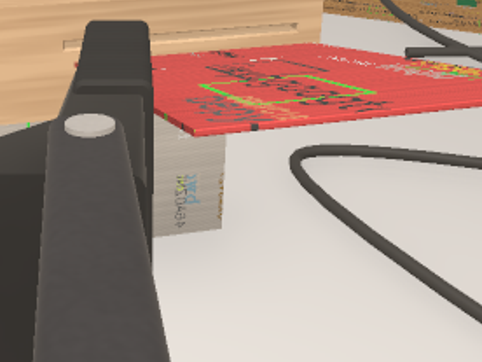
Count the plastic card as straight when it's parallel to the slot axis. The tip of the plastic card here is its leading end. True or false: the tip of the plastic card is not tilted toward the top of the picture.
True
